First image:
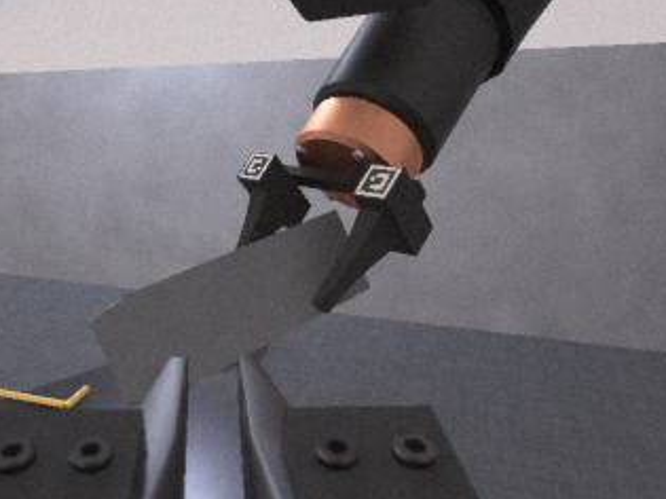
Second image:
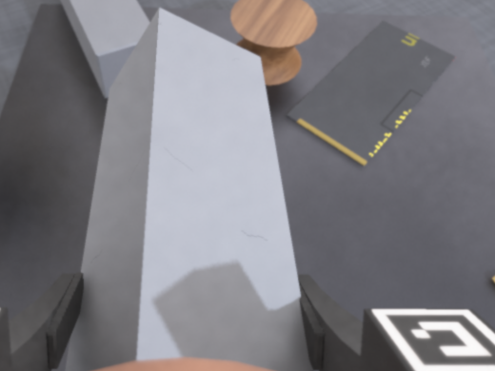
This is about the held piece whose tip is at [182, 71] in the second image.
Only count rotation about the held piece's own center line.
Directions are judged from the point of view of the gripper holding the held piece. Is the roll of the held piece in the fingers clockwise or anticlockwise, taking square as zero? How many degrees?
30° clockwise
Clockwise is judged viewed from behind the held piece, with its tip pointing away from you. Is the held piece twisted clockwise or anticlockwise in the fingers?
clockwise
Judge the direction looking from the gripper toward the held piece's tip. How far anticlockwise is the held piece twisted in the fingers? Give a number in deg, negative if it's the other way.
-30
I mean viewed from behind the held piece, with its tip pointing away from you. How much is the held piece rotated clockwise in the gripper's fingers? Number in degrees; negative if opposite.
30
